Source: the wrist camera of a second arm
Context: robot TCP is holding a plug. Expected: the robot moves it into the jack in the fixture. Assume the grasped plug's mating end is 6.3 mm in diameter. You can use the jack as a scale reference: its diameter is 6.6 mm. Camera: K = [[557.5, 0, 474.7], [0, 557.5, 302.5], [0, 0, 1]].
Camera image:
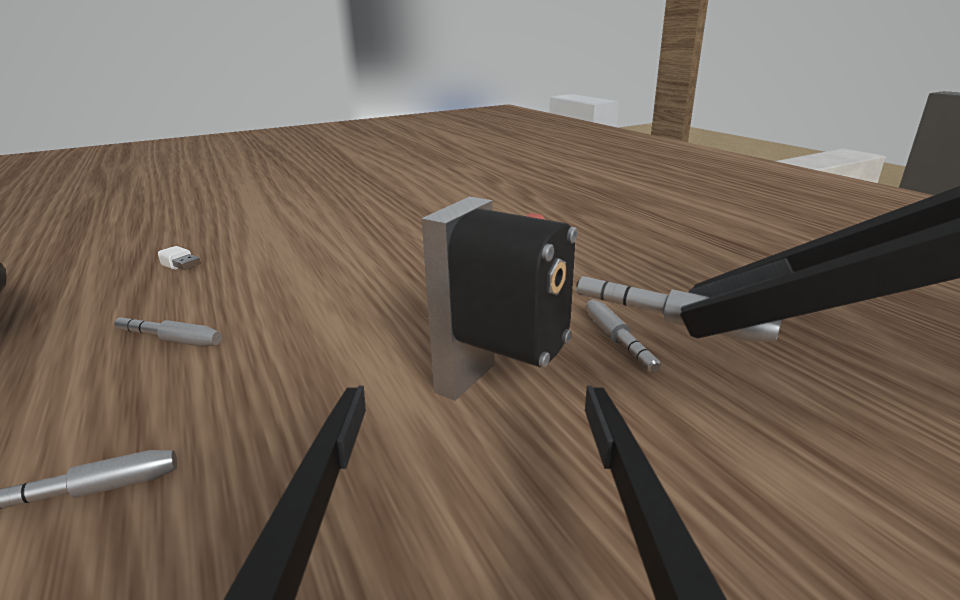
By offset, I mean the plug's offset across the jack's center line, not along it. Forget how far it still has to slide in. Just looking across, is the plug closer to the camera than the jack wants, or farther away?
closer
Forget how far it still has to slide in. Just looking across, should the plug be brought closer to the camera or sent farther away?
farther away
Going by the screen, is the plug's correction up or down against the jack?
The correction is up on the screen.
